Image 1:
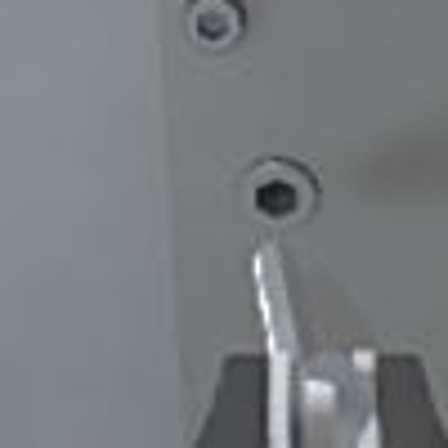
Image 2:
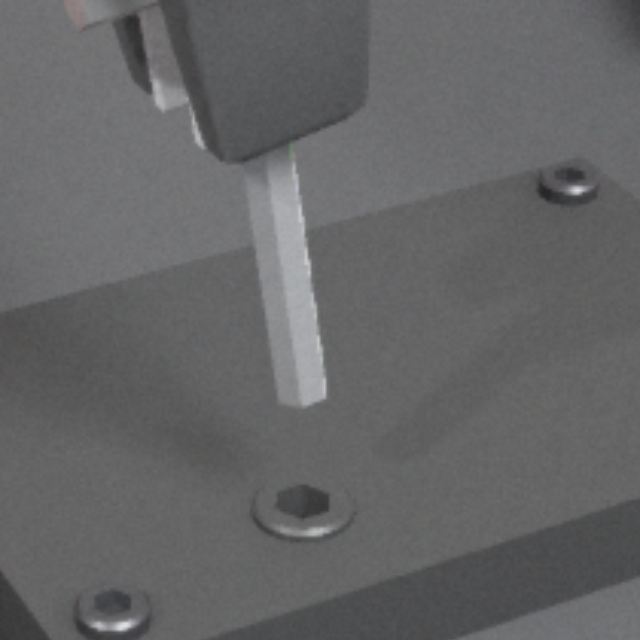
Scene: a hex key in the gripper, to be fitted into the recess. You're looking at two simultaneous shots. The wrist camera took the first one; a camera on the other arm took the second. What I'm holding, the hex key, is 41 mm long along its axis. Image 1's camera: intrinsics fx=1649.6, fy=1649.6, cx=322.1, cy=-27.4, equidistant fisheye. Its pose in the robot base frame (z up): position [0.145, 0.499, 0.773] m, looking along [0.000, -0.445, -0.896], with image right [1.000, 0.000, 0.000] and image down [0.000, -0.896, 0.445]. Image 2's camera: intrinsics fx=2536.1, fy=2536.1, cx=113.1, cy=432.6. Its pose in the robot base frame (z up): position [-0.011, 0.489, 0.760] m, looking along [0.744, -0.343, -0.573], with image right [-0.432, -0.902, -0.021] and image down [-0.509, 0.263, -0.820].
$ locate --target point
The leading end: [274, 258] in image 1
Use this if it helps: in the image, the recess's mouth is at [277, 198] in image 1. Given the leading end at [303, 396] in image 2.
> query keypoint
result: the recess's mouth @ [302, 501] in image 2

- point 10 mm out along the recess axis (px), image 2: [305, 404]
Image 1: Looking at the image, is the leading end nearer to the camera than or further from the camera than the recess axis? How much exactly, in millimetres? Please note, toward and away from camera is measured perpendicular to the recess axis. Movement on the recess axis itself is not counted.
0.2 mm nearer
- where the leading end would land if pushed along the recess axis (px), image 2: [300, 501]
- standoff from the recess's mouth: 10.9 mm
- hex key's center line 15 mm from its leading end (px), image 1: [293, 342]
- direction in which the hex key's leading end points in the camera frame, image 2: [0.16, 0.85, 0.50]
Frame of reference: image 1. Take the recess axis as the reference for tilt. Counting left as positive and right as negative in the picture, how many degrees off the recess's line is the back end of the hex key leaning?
-8°
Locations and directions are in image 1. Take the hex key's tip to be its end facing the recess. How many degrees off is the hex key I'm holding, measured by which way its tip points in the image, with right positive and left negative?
-8°
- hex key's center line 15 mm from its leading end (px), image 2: [279, 235]
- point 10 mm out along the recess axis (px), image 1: [274, 255]
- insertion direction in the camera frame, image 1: [0.00, -0.44, 0.90]
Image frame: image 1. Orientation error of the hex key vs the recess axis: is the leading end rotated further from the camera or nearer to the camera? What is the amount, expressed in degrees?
6° further
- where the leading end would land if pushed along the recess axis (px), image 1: [277, 197]
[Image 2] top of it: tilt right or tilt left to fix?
right
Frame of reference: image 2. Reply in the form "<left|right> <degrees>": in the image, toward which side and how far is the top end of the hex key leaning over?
left 9
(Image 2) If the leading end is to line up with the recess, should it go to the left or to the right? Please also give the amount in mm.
0.2 mm right
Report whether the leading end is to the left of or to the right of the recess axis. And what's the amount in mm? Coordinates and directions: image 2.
0.2 mm left
